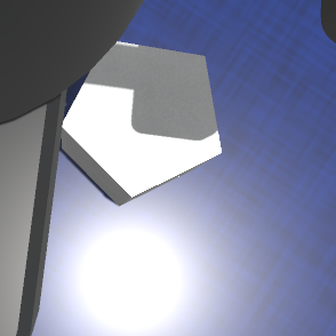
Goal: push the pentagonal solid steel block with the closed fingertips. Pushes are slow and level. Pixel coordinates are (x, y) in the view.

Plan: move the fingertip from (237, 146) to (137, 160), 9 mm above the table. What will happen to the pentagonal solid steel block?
It slides, and turns clockwise by about 30° (seen from above).
